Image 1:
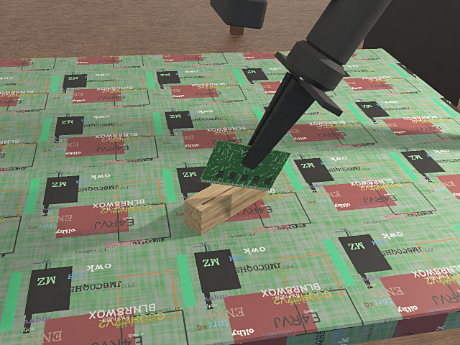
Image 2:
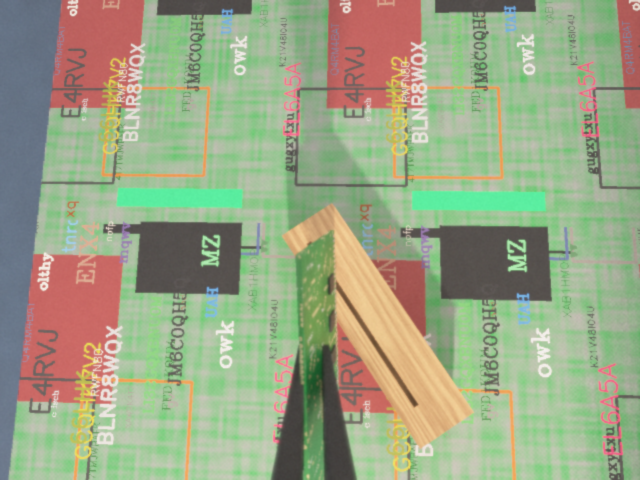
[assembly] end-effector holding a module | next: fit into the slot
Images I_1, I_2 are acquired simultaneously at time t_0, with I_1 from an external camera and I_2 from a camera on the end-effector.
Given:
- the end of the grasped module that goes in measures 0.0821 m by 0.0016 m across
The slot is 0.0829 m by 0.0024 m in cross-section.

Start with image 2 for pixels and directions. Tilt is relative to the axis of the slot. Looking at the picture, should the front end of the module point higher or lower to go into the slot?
lower
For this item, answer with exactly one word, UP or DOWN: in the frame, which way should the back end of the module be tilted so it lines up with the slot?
UP
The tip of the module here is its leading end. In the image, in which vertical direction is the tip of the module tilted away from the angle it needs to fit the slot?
Up
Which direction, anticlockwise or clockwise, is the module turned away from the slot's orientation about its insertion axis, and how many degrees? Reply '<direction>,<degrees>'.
clockwise,33
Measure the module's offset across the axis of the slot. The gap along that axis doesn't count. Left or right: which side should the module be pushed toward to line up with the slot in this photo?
right
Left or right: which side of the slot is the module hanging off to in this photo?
left
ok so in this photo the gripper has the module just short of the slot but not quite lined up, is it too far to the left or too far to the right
too far to the left
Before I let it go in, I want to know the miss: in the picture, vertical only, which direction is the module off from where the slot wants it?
Down
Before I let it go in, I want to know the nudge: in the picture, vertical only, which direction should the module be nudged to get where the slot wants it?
Up
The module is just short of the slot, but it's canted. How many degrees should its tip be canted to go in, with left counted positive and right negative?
+9°
